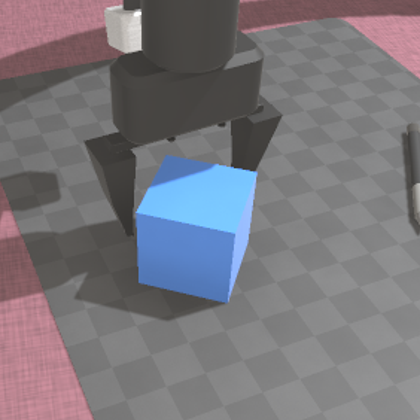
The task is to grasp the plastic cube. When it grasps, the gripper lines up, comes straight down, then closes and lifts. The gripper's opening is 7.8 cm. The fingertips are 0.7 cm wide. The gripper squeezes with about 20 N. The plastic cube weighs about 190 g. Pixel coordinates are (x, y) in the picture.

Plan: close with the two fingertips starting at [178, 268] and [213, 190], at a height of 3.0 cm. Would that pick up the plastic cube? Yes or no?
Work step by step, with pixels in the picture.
Way in: clear.
The fingers overlap it by 2.9 cm from their tips.
Width at the pads: 5.9 cm
Once gripped, the pads press on it head-on.
Weight: about 190 g
Center of mass: [196, 228], 0.2 cm horizontally from the middle of where it's gripped
The pads can hold that.
Answer: Yes
